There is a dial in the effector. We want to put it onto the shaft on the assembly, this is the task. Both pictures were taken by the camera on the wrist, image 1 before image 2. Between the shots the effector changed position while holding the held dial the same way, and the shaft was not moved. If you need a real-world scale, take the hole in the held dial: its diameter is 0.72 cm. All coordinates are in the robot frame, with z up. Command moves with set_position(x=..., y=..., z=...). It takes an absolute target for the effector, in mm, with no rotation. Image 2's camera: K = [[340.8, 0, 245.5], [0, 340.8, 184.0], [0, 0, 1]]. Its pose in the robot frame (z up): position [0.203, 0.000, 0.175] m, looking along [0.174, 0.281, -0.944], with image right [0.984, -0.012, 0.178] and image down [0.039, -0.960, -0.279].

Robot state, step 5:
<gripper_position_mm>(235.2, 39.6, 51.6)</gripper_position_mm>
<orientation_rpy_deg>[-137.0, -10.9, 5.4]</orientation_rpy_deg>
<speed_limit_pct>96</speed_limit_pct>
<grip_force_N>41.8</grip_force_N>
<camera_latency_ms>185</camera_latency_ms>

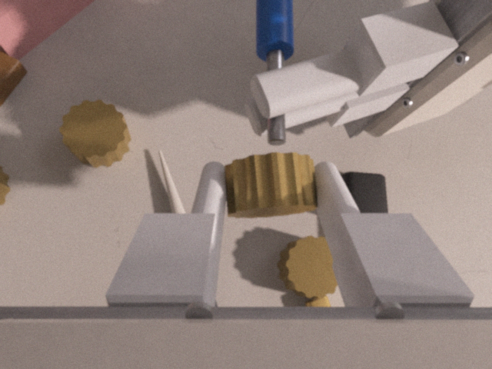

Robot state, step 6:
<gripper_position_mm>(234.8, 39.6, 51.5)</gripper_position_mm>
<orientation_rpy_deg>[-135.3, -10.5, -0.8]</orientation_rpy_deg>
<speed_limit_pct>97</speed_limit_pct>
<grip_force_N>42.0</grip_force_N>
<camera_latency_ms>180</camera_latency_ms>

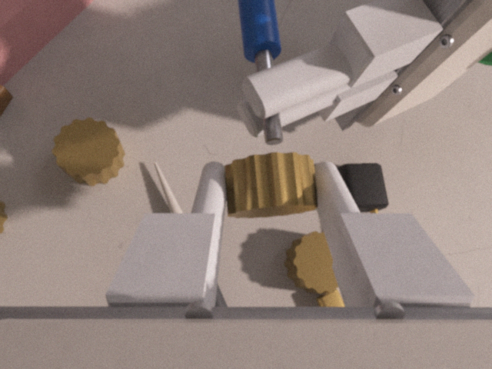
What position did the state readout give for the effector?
(234.8, 39.6, 51.5)
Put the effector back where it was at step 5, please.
set_position(x=235.2, y=39.6, z=51.6)
